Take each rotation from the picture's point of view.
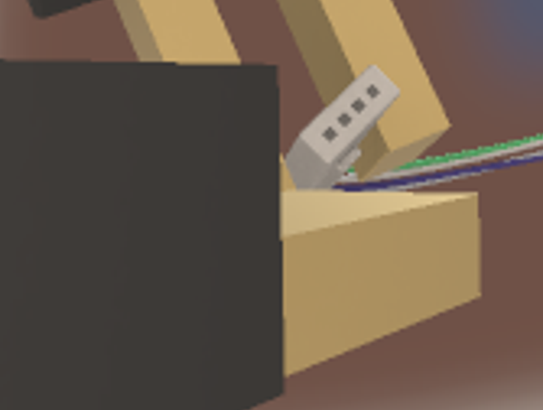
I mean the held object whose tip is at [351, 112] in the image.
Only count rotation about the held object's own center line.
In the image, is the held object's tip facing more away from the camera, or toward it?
toward

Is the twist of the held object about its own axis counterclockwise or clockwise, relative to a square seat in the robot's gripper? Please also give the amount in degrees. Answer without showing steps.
22 deg counterclockwise
